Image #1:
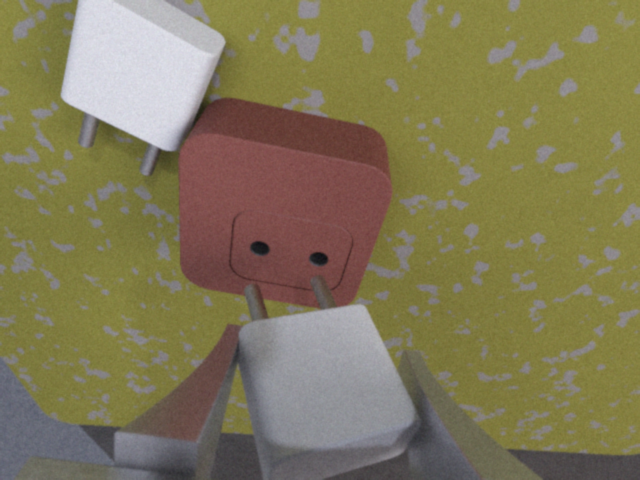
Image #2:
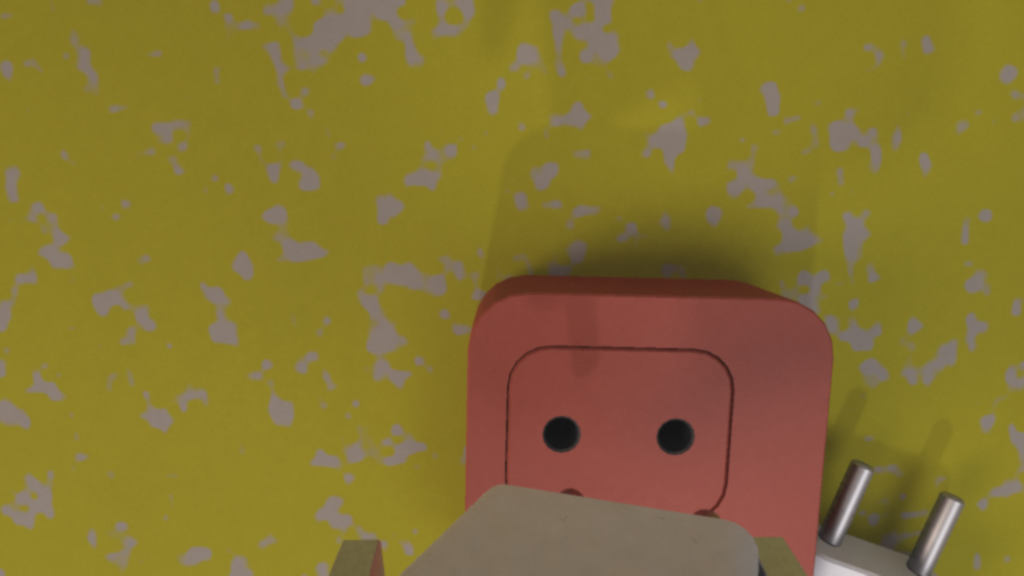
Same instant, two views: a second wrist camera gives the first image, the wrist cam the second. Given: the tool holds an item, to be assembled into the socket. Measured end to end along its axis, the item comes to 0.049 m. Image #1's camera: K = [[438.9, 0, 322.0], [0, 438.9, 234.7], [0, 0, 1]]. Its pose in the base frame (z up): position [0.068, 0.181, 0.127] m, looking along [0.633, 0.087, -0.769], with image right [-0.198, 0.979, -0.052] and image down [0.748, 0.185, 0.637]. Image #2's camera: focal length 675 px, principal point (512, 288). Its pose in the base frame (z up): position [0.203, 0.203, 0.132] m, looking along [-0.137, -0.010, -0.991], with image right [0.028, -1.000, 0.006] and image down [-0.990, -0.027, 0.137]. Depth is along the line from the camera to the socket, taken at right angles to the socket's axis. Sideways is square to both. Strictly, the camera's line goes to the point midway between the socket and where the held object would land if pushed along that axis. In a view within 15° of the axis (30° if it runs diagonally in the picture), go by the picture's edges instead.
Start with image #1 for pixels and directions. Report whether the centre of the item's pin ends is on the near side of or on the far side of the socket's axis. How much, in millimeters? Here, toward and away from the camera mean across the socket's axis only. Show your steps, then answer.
Image #1: tip at (285, 283), socket at (289, 254)
Image #2: tip at (637, 511), socket at (618, 435)
Let g be the gap along the axis, d the offset away from image #1's camera, and s the offset to the right in image #1
s ≈ 0.1 mm
In image #1 it looks 8.3 mm out along the axis: 0.68 g + 0.73 d = 8.3
In image #2 it looks 10.6 mm out along the axis: 0.38 g - 0.84 d - 0.39 s = 10.6
Solving: g = 17.4 mm, d = -4.8 mm
Answer: near side, 4.8 mm
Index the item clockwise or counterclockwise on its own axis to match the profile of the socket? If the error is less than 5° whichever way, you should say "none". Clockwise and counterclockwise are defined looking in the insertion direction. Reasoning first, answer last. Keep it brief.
Across its tip, its midline runs from (243, 289) to (323, 278)
Matched to the socket, that would run from (244, 288) to (323, 279)
So it's rolled about 2° counterclockwise
Answer: none
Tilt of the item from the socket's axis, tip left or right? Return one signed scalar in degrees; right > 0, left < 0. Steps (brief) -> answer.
Tip at (285, 283)
30 mm back along its center line: (318, 378)
If it were straight, that would be at (269, 378)
The difference has a component of 48.3 px right
At about 4.31 px/mm, that's 48.3 / 4.31 = 11.2 mm
Its rear end leans asin(11.2 / 30) = 22° that way, so its tip points left
Answer: -22
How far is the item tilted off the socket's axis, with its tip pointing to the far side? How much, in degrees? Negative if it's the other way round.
-1
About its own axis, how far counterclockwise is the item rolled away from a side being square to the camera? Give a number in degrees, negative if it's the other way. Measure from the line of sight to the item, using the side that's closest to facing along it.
-19
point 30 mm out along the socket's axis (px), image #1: (277, 329)
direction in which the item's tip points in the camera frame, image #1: [-0.32, -0.67, 0.67]
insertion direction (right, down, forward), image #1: [0.05, -0.64, 0.77]
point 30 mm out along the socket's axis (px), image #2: (658, 522)
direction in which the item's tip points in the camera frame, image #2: [0.37, -0.11, 0.92]
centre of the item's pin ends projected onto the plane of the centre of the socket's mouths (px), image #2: (617, 463)
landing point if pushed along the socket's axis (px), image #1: (291, 242)
